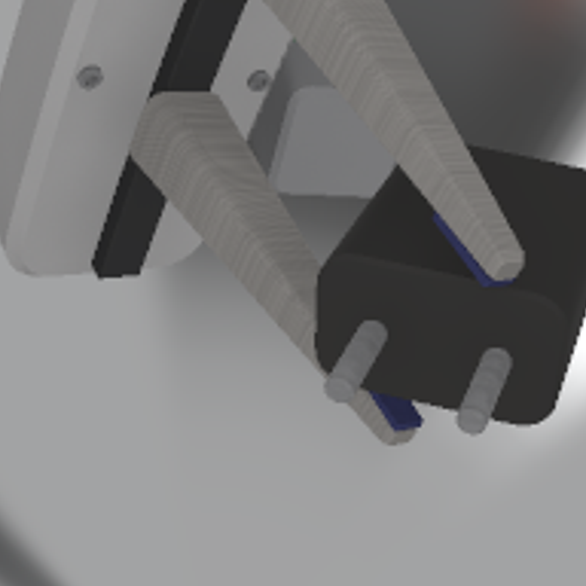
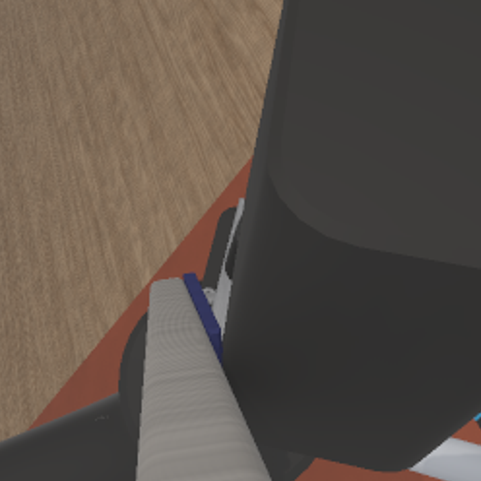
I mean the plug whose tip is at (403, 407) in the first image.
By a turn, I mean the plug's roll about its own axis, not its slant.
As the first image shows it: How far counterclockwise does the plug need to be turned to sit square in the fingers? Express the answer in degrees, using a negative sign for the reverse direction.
-21
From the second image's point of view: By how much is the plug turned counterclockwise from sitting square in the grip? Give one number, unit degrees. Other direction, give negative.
-21
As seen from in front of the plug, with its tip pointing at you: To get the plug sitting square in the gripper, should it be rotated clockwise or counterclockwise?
Clockwise
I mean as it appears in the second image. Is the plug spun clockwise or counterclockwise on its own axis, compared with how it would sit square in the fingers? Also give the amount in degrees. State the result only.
Clockwise, 21 degrees
